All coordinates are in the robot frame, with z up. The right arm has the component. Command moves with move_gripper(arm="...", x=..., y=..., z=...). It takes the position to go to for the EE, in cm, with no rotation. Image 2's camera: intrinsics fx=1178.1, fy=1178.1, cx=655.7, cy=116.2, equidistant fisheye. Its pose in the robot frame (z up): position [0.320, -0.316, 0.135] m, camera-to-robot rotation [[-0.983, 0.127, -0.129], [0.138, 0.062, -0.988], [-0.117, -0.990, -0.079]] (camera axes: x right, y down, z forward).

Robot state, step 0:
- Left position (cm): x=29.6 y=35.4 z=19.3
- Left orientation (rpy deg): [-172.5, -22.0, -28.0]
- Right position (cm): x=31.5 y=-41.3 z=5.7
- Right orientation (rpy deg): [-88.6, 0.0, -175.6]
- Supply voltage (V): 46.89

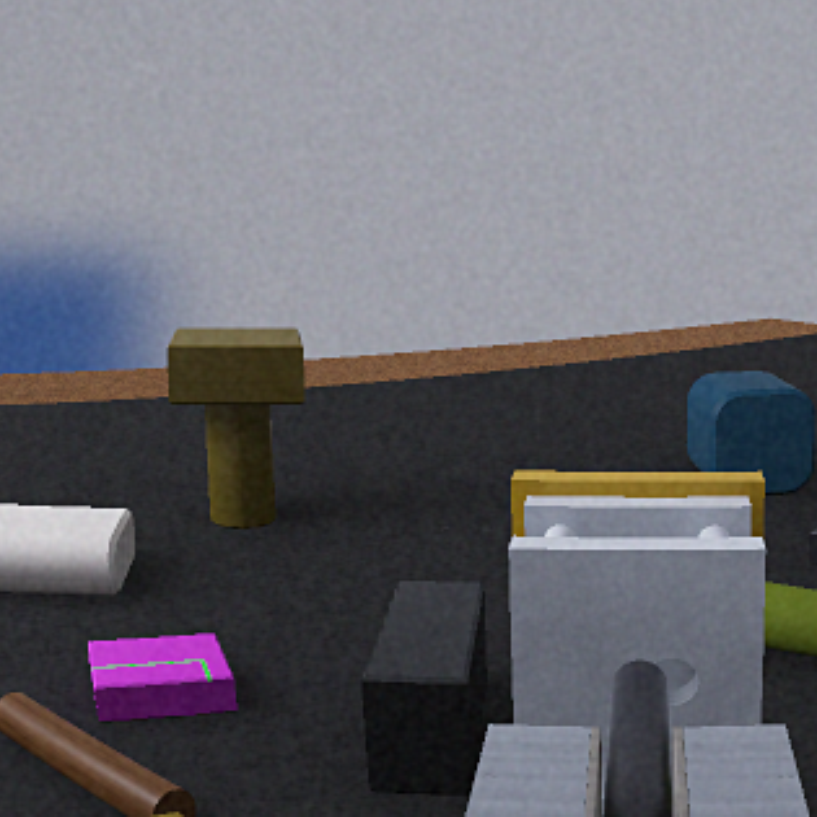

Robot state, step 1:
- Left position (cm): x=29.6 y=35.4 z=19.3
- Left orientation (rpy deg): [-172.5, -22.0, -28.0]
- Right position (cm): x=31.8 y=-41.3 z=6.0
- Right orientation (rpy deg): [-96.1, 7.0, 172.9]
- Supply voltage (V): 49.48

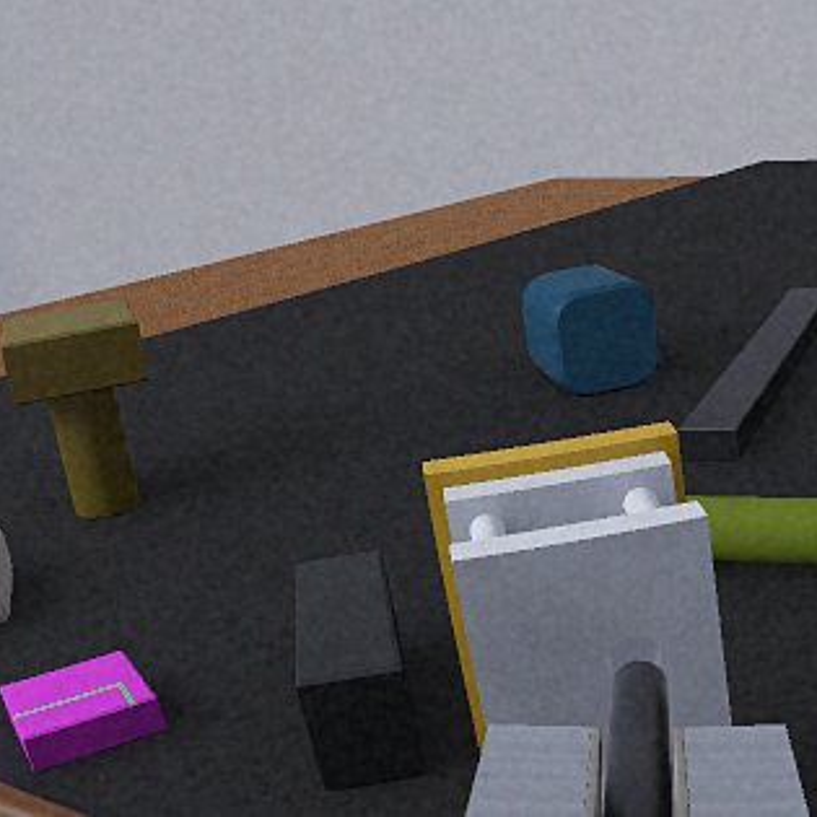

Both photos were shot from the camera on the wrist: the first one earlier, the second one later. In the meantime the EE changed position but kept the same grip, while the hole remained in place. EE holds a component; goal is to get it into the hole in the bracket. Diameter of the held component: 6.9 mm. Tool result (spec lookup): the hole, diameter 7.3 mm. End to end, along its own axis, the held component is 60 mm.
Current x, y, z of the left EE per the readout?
x=29.6 y=35.4 z=19.3
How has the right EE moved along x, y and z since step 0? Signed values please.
x=0.3 y=0.0 z=0.3
